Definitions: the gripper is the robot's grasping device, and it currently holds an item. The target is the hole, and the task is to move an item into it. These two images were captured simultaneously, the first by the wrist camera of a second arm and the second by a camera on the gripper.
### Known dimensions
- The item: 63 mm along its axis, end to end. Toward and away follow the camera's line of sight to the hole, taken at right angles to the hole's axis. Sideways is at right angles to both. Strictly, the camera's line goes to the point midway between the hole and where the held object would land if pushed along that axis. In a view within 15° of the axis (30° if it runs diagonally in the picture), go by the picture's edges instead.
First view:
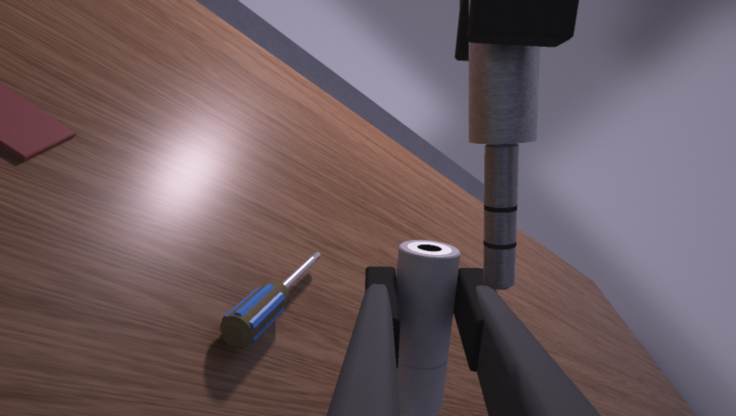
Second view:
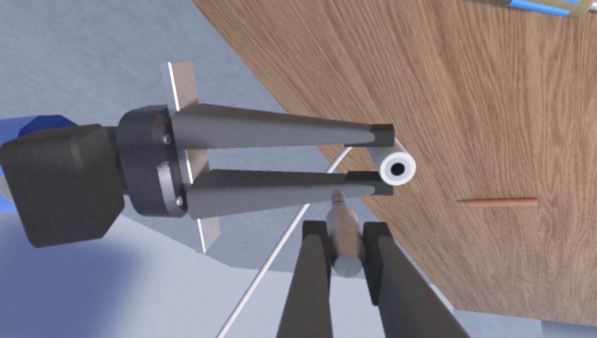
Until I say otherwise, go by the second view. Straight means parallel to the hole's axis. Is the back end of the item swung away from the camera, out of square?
No
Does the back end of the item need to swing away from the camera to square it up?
Yes
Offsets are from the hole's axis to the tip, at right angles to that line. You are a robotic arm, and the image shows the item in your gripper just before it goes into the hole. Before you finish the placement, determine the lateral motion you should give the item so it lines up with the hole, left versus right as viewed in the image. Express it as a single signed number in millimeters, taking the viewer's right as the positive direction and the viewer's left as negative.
+30.1 mm
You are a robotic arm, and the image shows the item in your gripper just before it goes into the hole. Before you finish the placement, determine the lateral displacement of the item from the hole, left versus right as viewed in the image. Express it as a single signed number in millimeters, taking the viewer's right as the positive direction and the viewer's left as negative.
-30.1 mm
